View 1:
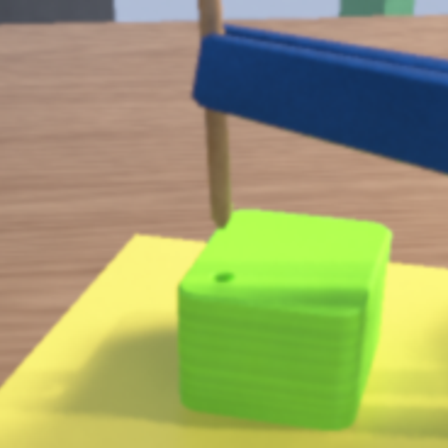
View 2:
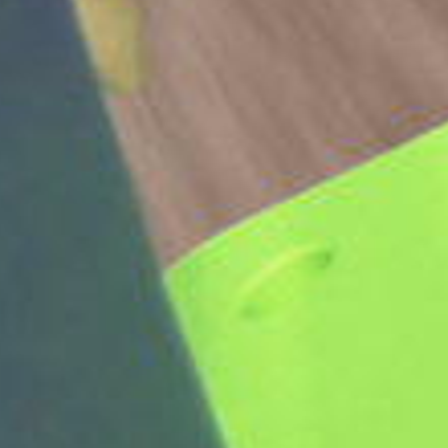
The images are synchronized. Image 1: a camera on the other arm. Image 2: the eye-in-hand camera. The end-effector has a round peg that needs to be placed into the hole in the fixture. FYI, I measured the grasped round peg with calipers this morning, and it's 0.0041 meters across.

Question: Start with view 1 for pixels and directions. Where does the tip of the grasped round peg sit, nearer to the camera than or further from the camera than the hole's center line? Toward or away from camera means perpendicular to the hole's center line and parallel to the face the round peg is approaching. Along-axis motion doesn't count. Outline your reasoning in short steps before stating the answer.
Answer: View 1: leading end at (222, 229), hole at (222, 276)
View 2: leading end at (128, 86), hole at (283, 280)
Let g be the gap along the axis, d the offset away from view 1's camera, and s the offset to the right in view 1
s ≈ 0.0 mm
In view 1 it looks 8.8 mm out along the axis: 0.91 g + 0.42 d = 8.8
In view 2 it looks -0.7 mm across the axis (right is positive): 0.99 d - 0.15 s = -0.7
Solving: g = 10.0 mm, d = -0.7 mm
So: Nearer

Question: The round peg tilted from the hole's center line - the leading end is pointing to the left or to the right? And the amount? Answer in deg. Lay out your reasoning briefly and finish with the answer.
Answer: Leading end at (222, 229)
30 mm back along its center line: (213, 62)
If it were straight, that would be at (222, 62)
The difference has a component of 9.0 px to the left
At about 5.88 px/mm, that's 9.0 / 5.88 = 1.5 mm
Its tail end leans asin(1.5 / 30) = 3° that way, so its leading end points to the right
So: Right, 3°
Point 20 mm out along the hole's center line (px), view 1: (222, 175)
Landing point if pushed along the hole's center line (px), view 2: (268, 288)
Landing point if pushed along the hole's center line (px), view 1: (222, 278)

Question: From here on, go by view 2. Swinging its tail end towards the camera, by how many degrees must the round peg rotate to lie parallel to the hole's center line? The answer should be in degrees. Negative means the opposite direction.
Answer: +3
